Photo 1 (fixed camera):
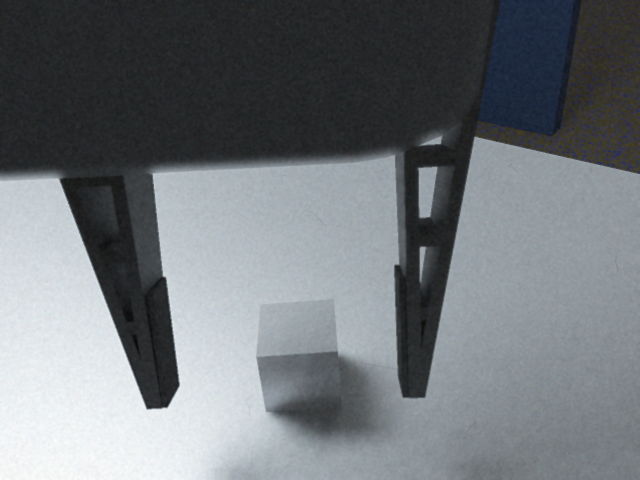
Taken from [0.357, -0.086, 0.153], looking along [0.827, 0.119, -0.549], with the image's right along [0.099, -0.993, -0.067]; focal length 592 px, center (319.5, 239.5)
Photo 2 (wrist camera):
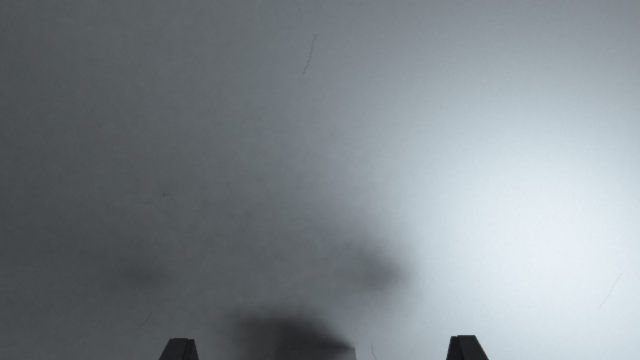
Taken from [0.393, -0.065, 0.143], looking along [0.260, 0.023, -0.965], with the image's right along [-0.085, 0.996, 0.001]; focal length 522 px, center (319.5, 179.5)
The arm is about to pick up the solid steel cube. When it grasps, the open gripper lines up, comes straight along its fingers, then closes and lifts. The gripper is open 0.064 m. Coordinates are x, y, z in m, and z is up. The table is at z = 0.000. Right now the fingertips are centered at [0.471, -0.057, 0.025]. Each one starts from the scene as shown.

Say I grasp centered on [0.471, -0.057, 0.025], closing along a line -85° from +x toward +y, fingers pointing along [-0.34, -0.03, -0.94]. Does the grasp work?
No.

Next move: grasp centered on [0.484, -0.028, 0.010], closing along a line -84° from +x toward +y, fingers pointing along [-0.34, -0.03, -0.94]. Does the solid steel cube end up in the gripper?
No.

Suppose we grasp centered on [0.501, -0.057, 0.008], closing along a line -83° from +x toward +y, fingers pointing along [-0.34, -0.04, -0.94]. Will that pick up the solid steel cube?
Yes.
